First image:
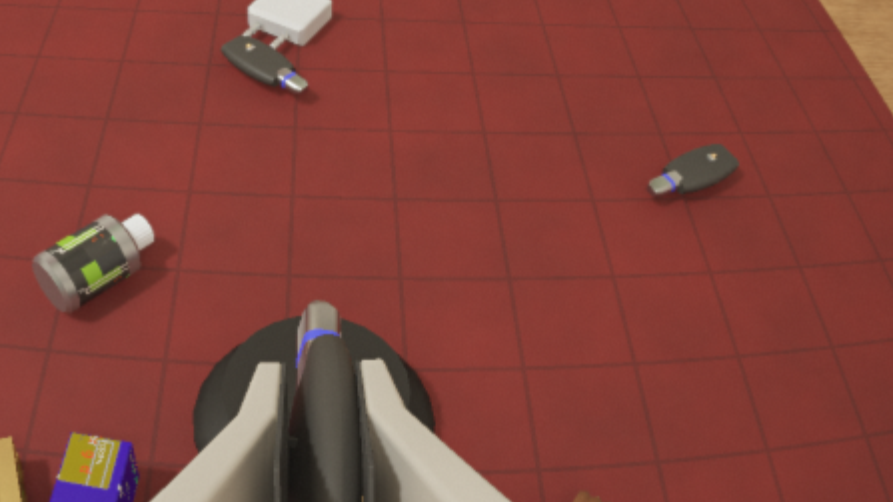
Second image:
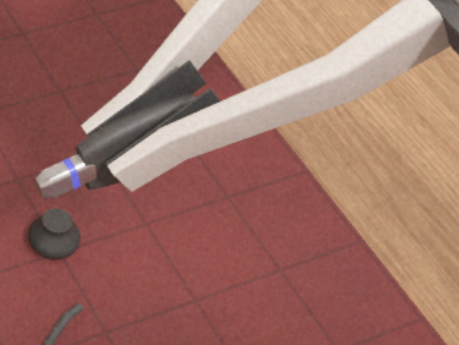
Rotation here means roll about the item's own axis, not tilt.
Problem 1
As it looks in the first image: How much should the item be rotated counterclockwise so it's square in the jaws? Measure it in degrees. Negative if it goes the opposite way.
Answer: 15
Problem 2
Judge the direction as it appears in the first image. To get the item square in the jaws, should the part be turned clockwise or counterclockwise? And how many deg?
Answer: 15 degrees counterclockwise
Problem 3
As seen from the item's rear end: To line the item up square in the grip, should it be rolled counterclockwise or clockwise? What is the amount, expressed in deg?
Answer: 15 degrees counterclockwise
